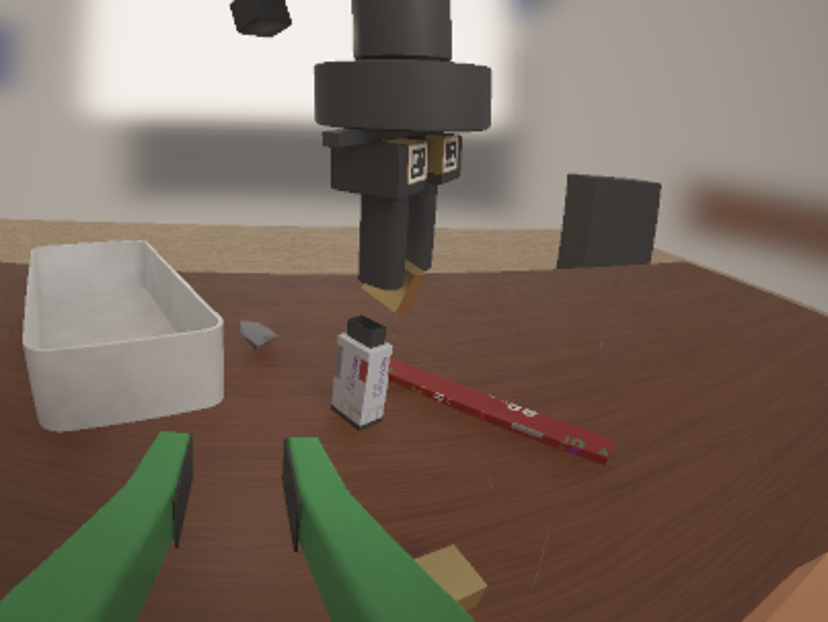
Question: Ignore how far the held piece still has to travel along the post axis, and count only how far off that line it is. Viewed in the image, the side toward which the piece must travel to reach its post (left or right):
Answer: Left
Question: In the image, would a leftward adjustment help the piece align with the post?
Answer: Yes
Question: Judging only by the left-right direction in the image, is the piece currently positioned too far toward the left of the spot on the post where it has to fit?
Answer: No
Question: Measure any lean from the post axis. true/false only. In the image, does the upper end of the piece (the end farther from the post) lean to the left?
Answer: false
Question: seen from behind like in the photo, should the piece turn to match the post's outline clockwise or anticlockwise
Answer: clockwise
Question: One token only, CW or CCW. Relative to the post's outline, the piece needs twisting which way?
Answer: CW
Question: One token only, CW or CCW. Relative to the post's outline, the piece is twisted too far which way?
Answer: CCW
